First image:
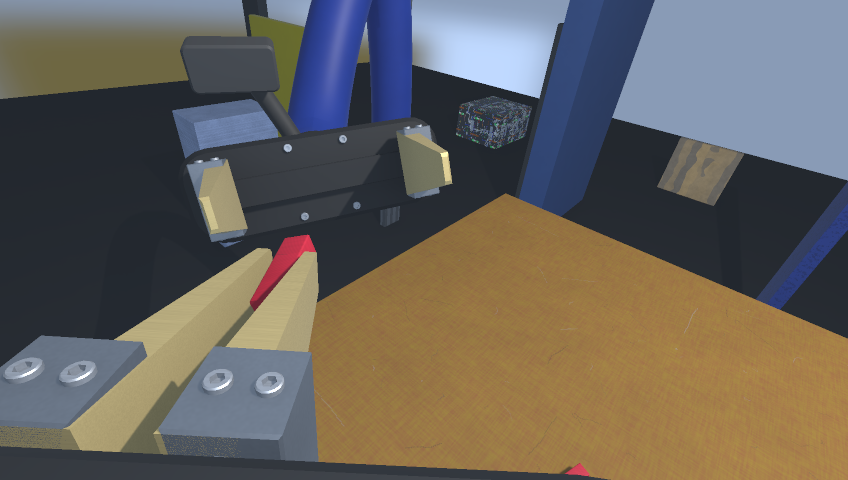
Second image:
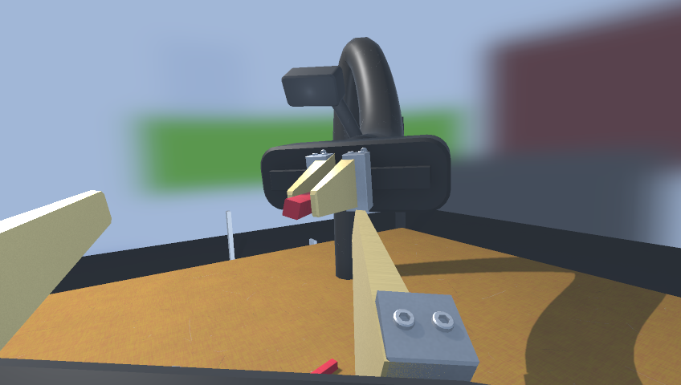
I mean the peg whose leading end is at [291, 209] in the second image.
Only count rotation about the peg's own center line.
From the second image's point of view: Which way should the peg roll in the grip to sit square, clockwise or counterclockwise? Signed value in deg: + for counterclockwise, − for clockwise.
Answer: 15
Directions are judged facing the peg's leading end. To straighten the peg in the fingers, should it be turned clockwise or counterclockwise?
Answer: Counterclockwise
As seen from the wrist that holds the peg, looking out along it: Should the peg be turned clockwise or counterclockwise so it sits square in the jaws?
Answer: Clockwise
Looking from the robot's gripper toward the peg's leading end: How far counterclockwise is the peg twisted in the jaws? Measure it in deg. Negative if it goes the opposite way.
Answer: 15
